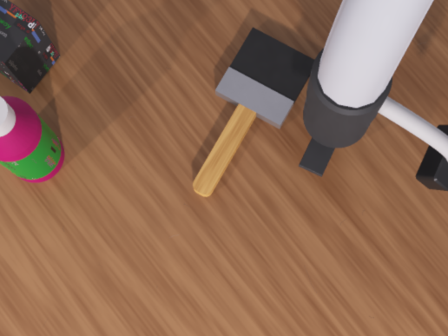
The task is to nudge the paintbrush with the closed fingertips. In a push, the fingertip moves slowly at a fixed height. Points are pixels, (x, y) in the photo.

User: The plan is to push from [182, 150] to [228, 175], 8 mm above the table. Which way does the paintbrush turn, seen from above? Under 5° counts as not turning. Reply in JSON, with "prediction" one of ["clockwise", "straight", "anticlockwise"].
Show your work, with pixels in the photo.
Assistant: In the photo, it goes mostly right.
The center of mass is at [253, 100].
The push's line passes below the center of mass.
Pushing right, below the center of mass, turns it counterclockwise.
Answer: {"prediction": "anticlockwise"}
